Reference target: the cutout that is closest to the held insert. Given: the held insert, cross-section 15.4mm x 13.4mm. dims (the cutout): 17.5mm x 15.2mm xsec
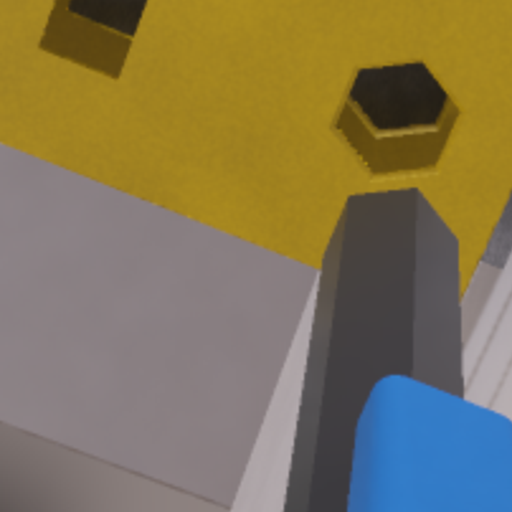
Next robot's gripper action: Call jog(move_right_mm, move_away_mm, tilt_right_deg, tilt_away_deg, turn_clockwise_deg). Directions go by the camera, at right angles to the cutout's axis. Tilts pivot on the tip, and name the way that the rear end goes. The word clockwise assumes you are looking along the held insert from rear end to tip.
jog(0.0, 0.0, 0, 0, 0)

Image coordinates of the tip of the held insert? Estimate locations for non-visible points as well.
[390, 245]

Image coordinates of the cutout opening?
[397, 120]

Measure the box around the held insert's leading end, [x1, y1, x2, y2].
[333, 192, 447, 296]

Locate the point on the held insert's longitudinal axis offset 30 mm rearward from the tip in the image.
[384, 345]

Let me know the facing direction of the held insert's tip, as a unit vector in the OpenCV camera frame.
[0.00, -0.40, 0.92]

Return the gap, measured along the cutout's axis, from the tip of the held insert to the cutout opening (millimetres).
52 mm

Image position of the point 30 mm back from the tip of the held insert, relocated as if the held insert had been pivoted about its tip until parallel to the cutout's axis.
[384, 345]

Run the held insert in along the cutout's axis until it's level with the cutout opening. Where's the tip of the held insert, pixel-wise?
[397, 120]

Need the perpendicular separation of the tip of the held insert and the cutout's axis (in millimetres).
0 mm
